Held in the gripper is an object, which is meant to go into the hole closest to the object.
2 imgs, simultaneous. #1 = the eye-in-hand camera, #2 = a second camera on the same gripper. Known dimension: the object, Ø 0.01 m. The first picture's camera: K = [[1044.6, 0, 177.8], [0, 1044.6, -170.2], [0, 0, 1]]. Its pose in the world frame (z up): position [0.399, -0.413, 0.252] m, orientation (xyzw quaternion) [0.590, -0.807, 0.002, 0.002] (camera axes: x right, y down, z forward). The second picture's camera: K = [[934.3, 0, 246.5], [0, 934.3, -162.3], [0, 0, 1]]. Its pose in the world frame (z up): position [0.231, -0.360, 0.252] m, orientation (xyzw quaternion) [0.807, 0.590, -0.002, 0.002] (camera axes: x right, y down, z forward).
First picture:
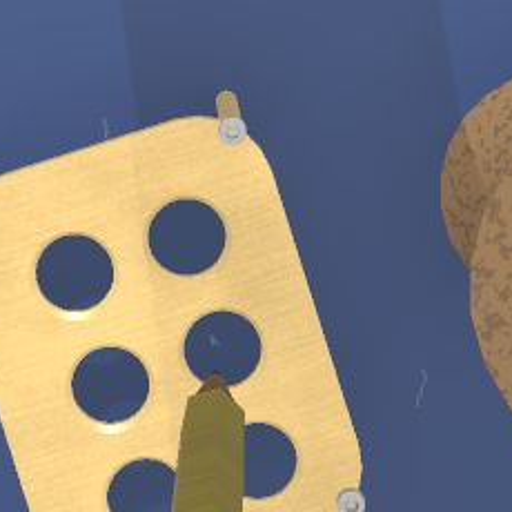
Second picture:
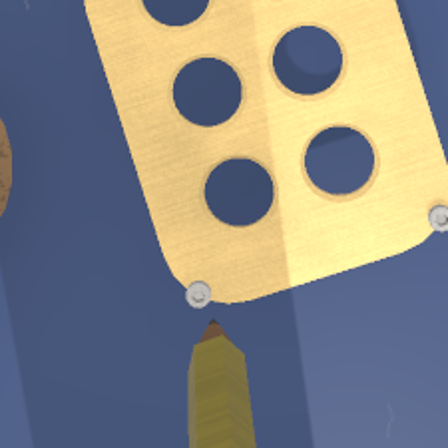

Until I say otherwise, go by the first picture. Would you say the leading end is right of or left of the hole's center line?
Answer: Right
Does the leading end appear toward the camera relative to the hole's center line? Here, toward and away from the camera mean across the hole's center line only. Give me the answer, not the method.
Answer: Yes
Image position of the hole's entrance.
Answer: (187, 239)
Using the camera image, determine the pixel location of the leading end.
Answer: (216, 372)
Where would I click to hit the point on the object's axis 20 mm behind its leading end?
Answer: (211, 444)
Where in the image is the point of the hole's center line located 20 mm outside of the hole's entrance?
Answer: (188, 279)
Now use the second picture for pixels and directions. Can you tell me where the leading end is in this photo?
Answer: (213, 321)
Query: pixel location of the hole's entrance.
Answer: (239, 194)
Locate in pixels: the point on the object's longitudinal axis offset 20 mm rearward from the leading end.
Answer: (217, 386)
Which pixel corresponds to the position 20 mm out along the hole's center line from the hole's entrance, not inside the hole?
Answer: (237, 228)
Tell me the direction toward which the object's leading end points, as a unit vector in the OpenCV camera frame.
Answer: [-0.07, 0.00, 1.00]
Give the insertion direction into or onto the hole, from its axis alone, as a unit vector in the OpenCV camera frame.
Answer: [0.01, 0.00, 1.00]
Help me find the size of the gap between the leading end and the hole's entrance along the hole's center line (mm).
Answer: 57.9
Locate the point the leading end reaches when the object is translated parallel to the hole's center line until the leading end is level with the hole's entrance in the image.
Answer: (223, 198)
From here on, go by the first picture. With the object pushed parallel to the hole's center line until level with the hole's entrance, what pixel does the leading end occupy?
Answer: (204, 234)
